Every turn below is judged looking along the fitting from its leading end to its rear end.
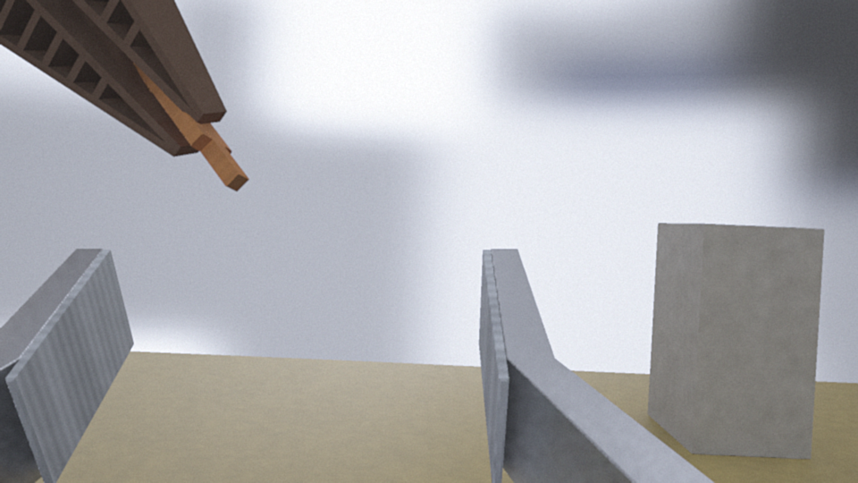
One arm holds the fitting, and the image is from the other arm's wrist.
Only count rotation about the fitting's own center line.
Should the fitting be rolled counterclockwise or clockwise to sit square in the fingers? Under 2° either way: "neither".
counterclockwise
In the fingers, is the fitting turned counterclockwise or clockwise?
clockwise
